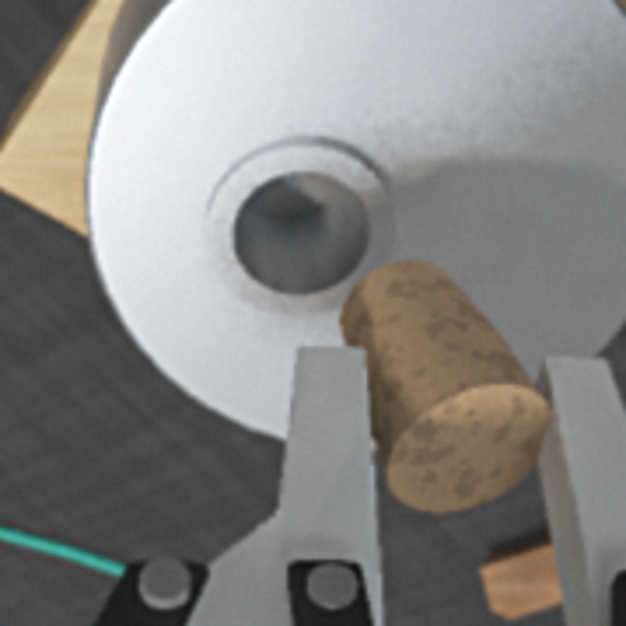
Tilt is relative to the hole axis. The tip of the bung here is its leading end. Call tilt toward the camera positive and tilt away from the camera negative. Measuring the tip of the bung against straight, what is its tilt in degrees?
+13°

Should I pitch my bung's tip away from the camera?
Yes.

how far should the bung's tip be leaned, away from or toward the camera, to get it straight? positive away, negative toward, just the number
+13°

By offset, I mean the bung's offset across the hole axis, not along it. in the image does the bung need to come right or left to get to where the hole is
left

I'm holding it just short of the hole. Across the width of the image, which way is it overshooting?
To the right.

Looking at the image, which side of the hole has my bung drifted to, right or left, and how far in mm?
Right, 9.5 mm

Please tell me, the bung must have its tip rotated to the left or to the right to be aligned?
To the right.

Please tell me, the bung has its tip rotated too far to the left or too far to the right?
Too far to the left.
